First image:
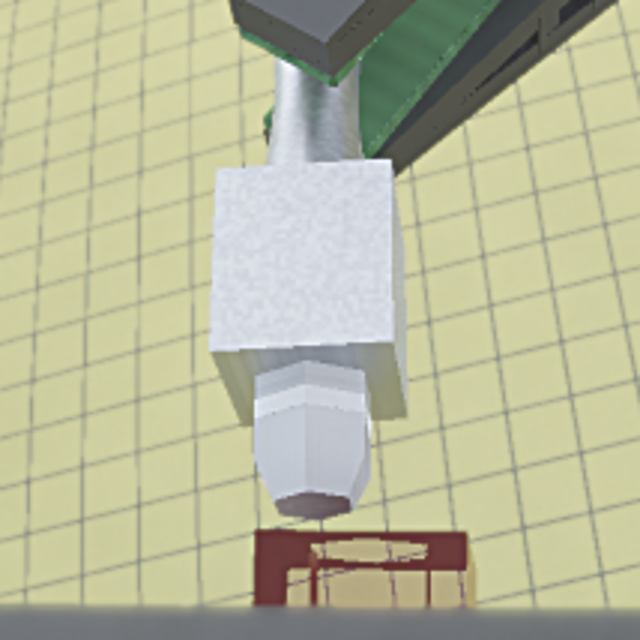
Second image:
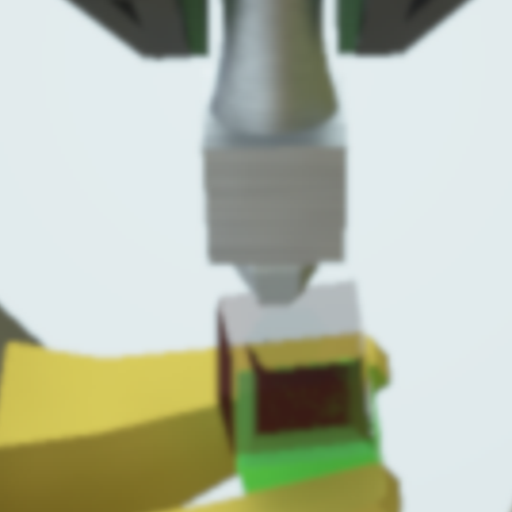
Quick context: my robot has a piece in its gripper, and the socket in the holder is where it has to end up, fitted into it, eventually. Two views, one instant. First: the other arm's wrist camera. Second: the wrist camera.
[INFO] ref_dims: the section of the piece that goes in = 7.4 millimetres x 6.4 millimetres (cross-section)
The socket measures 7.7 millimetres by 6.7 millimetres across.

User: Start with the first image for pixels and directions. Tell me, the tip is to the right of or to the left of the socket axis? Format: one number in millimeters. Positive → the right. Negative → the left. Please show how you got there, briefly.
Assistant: Tip at (313, 506), socket at (371, 551)
Gap along the axis ≈ 2.5 mm
Pushed straight in, it lands at (312, 549)
Its miss has a component of 59.8 px to the left
Scale that way ≈ 17.28 px/mm
Offset = 59.8 / 17.28 = 3.5 mm
Answer: -3.5
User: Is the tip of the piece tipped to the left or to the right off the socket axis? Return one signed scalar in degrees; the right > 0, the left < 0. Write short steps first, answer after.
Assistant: Tip at (313, 506)
20 mm back along its center line: (314, 206)
If it were straight, that would be at (325, 185)
The difference has a component of 10.9 px to the left
At about 16.07 px/mm, that's 10.9 / 16.07 = 0.7 mm
Its rear end leans asin(0.7 / 20) = 2° that way, so its tip points to the right
Answer: +2
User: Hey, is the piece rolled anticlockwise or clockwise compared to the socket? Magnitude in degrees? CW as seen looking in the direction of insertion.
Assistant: 0°
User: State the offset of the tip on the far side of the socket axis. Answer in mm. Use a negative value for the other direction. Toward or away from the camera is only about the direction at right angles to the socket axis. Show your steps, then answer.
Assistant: The first image: tip at (313, 506), socket at (371, 551)
The second image: tip at (277, 288), socket at (287, 336)
Let g be the gap along the axis, d the offset away from the first image's camera, and s the offset to the right in the first image
s ≈ -3.5 mm
In the first image it looks 2.5 mm out along the axis: 0.98 g - 0.18 d = 2.5
In the second image it looks 0.0 mm across the axis (right is positive): 1.0 d - 0.02 s = 0.0
Solving: g = 2.5 mm, d = -0.1 mm
Answer: -0.1
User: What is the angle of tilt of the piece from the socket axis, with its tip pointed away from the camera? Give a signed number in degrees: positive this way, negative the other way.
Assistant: -8
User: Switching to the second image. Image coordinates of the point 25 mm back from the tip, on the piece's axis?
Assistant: (273, 49)
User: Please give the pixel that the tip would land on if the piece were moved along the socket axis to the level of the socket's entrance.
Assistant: (281, 308)
